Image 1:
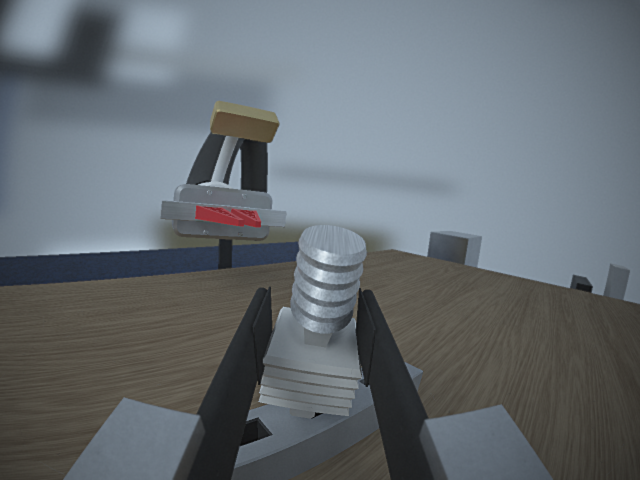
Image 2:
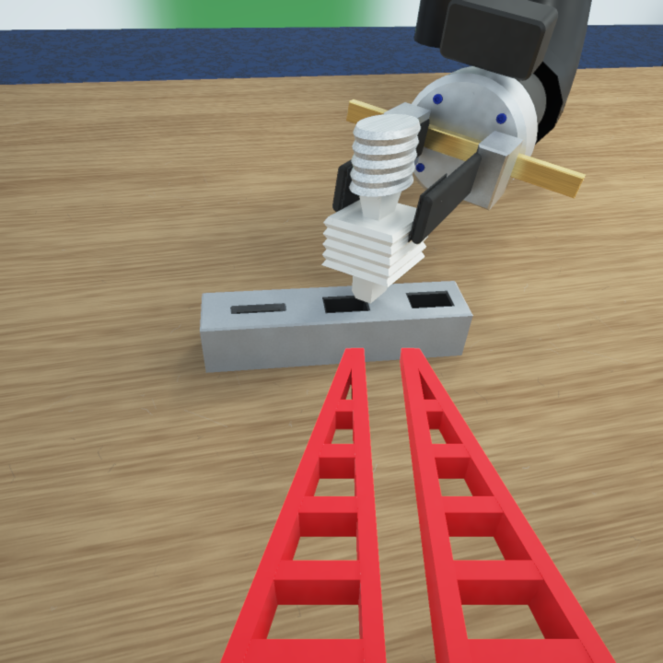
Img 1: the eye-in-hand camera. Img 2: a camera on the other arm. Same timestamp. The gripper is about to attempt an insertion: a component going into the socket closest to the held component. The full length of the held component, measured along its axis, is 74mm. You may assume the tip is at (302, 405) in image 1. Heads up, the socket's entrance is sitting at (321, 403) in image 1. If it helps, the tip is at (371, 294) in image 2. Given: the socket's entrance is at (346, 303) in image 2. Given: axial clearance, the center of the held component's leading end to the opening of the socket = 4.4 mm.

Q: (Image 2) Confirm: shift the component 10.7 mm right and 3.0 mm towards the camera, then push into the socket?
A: No. That move goes the wrong way. Tilt the component's upper end 7.7 degrees towards the camera, pivoting on its tip. Turn it 48.8 degrees clockwise, as seen from its upper end. Shift the component 10.7 mm left and 3.0 mm towards the camera. Then guide it straight in.
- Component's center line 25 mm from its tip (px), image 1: (311, 362)
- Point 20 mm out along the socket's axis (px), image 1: (326, 368)
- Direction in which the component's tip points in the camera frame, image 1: [-0.15, 0.96, 0.25]
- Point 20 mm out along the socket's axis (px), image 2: (349, 267)
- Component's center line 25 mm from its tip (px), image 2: (376, 243)
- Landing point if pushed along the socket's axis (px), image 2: (370, 302)
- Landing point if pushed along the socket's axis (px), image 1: (302, 412)
